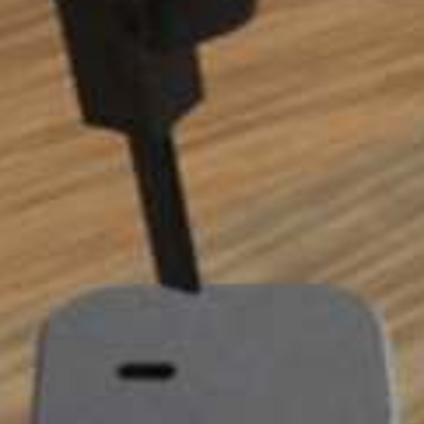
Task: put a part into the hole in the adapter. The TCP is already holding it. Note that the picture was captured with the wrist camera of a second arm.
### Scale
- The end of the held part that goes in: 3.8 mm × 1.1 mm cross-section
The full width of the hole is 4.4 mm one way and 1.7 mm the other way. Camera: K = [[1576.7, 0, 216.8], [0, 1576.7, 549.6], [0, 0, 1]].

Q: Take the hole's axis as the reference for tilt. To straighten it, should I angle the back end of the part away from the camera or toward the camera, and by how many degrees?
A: Toward the camera, 2 degrees
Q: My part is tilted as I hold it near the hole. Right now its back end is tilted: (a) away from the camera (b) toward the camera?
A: a
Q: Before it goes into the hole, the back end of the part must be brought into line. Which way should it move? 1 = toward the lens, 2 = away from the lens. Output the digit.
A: 1
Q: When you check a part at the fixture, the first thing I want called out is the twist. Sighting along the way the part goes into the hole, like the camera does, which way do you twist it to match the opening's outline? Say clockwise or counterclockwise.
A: counterclockwise
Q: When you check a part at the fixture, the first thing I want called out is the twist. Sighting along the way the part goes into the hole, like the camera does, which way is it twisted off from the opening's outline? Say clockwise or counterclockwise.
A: clockwise
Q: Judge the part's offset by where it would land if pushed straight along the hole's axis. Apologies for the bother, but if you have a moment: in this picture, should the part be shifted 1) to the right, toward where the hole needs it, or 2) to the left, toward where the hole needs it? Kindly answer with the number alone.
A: 2
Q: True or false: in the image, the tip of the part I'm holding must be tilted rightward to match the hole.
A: False
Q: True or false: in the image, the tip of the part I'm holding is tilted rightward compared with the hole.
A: True
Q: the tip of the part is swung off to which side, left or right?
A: right
